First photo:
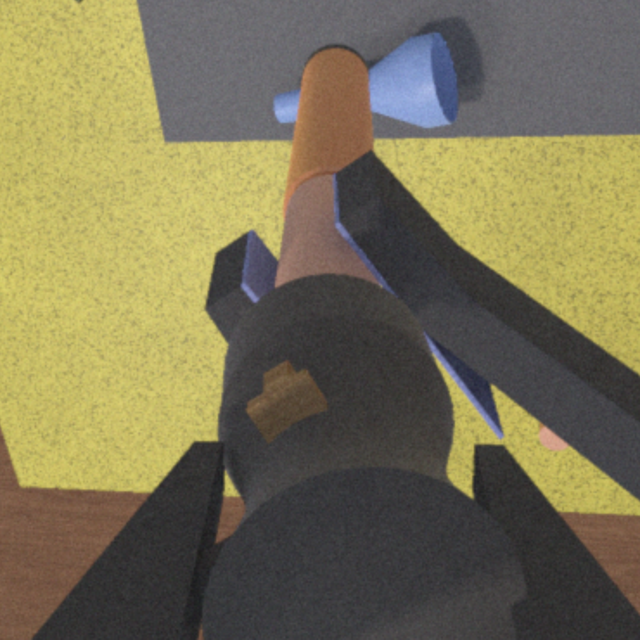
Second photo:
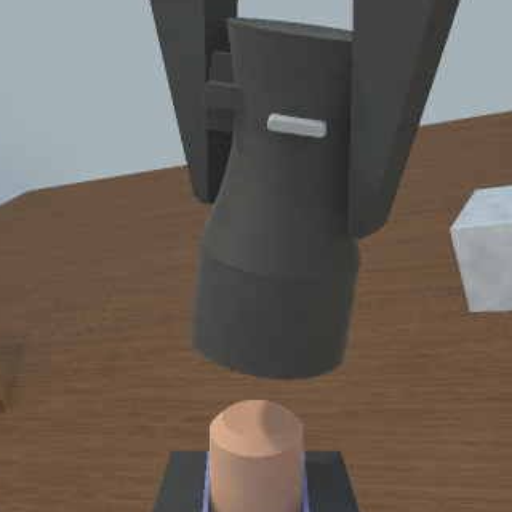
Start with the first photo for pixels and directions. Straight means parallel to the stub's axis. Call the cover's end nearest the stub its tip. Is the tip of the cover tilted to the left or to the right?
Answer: The tip is tilted to the left.
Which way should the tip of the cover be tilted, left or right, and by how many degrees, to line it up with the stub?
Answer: Right, 4 degrees
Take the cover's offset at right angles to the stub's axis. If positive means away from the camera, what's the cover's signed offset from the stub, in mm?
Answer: -2.1 mm
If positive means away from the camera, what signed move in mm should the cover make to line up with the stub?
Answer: +2.1 mm
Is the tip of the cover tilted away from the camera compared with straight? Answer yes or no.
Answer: yes
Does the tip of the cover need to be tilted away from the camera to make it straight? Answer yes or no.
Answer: no
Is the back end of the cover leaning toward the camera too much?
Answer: Yes
